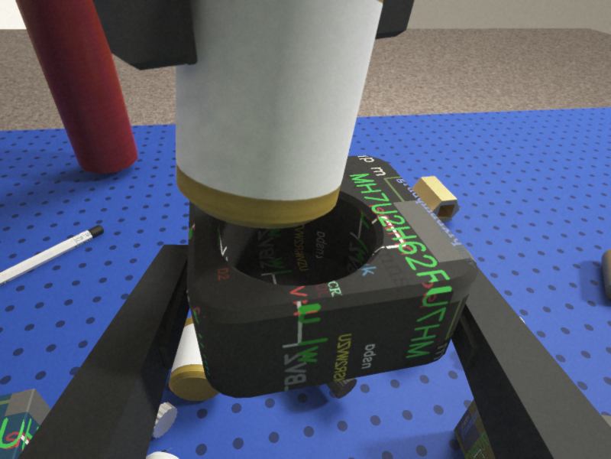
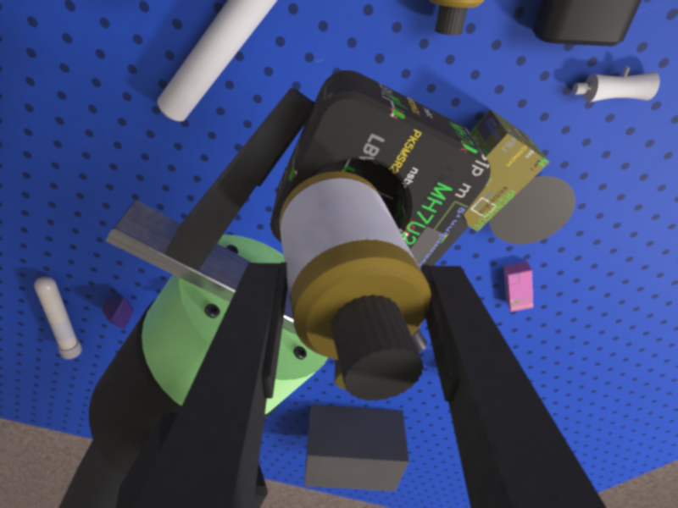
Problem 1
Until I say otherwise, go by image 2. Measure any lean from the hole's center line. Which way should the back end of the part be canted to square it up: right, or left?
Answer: It should be canted left.

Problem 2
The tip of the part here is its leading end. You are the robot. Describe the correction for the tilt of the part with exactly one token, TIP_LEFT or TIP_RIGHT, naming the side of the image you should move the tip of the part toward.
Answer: TIP_RIGHT

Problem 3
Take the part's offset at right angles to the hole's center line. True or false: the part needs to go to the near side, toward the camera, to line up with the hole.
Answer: False

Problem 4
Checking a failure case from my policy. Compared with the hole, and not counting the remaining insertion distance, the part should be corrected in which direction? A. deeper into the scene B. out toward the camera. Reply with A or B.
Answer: A

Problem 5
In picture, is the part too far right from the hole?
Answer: No

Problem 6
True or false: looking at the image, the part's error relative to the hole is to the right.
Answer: False
